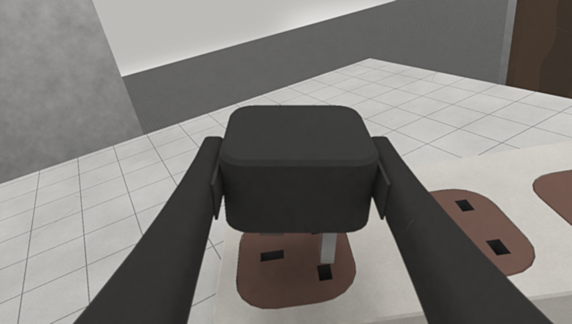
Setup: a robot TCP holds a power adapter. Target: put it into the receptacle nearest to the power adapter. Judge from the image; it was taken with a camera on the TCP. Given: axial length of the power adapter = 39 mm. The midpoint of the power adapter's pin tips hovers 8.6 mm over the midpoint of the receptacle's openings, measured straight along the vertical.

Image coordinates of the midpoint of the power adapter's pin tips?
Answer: [294, 232]
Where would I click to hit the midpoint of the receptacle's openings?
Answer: [293, 252]
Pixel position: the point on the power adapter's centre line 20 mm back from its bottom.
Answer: [295, 183]
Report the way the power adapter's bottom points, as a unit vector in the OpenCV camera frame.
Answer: [0.00, 0.86, 0.51]
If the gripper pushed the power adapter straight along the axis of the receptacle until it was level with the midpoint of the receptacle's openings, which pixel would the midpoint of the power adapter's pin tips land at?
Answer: [297, 251]
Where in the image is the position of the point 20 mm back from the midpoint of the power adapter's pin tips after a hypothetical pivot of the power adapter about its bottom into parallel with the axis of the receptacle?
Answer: [284, 183]
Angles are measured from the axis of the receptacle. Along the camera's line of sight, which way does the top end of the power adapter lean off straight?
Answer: Toward the camera
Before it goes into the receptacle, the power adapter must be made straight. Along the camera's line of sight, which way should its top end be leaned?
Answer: Away from the camera
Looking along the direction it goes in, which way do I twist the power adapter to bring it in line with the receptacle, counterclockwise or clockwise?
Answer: Twist it 2° counterclockwise.
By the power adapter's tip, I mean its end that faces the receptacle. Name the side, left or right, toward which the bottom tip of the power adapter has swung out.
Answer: left
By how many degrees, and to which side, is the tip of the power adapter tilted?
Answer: 9° to the left
